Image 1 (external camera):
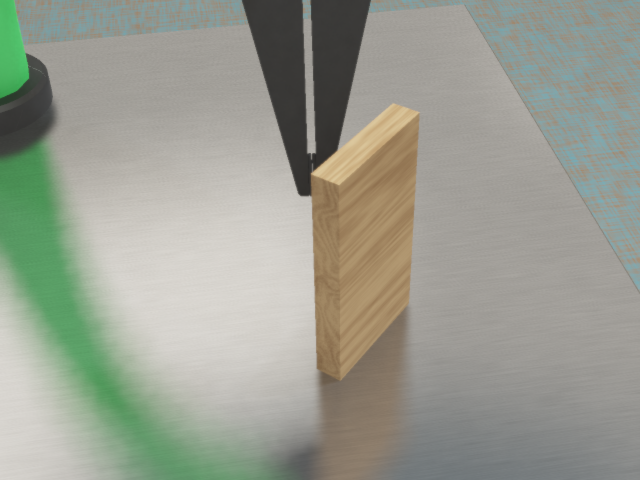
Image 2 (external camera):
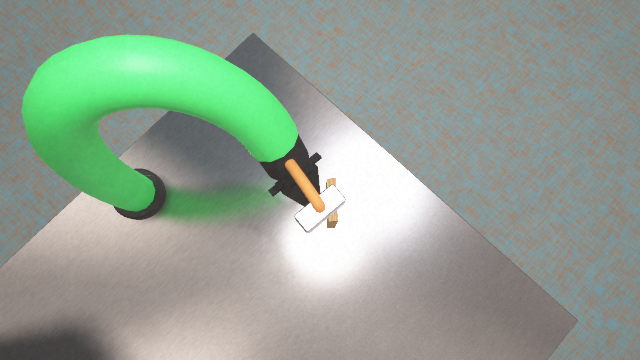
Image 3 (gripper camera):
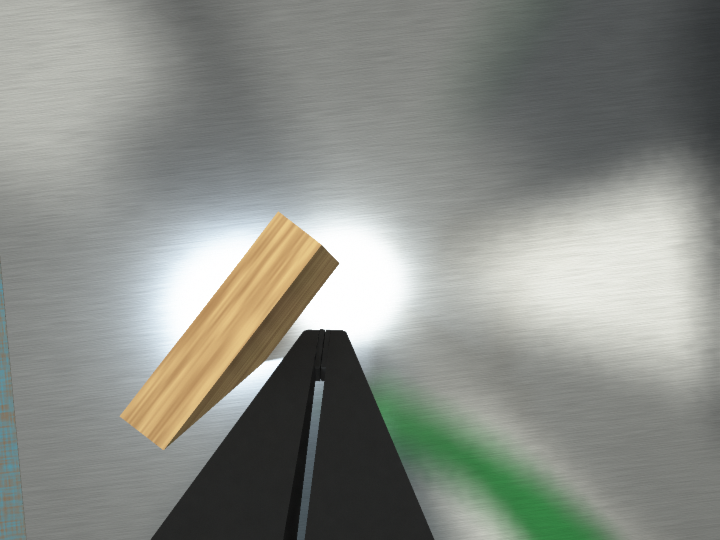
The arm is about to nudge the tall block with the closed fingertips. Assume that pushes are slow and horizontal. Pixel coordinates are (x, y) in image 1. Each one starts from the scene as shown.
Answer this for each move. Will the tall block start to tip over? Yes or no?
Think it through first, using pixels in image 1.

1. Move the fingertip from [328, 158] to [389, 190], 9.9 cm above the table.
Center of mass: [365, 246]
The push is 9.9 cm up, and the edge of the base is 0.7 cm past the center of mass.
Tipping takes table friction over about 0.1, and most tables have more.
Answer: Yes

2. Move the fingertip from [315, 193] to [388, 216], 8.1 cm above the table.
Center of mass: [365, 246]
The push is 8.1 cm up, and the edge of the base is 0.8 cm past the center of mass.
Tipping takes table friction over about 0.1, and most tables have more.
Answer: Yes
